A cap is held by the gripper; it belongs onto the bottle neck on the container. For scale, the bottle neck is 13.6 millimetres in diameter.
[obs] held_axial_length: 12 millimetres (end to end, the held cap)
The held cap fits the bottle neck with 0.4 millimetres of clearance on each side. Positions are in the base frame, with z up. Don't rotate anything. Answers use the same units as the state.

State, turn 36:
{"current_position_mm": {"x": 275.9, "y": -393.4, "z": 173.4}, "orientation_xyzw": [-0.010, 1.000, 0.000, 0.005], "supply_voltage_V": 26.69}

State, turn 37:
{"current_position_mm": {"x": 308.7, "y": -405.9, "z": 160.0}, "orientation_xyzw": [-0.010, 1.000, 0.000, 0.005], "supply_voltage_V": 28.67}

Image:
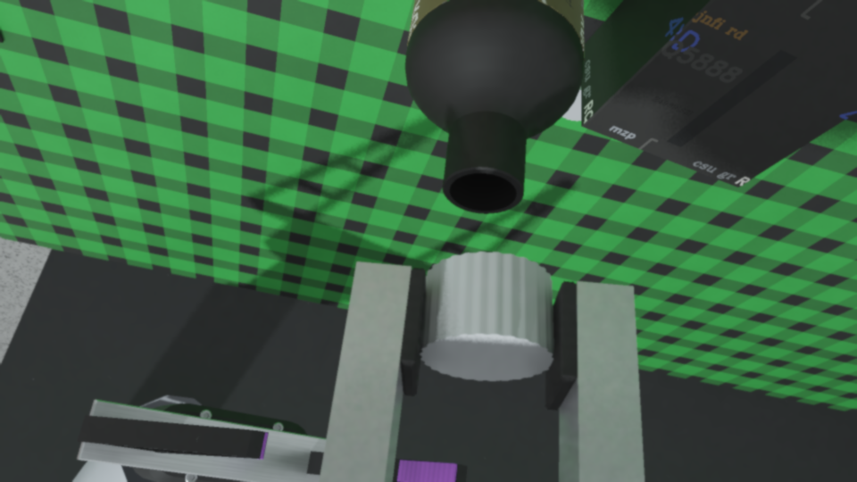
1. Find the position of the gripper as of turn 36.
{"x": 275.9, "y": -393.4, "z": 173.4}

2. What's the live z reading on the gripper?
160.0 mm

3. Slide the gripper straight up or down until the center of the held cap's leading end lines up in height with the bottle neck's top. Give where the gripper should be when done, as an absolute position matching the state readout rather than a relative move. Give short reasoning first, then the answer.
Now at {"x": 308.7, "y": -405.9, "z": 160.0}
Move by {"x": 0.0, "y": 0.0, "z": -17.6}
x: 308.7 + 0.0 = 308.7
y: -405.9 + 0.0 = -405.9
z: 160.0 - 17.6 = 142.4
So: {"x": 308.7, "y": -405.9, "z": 142.4}
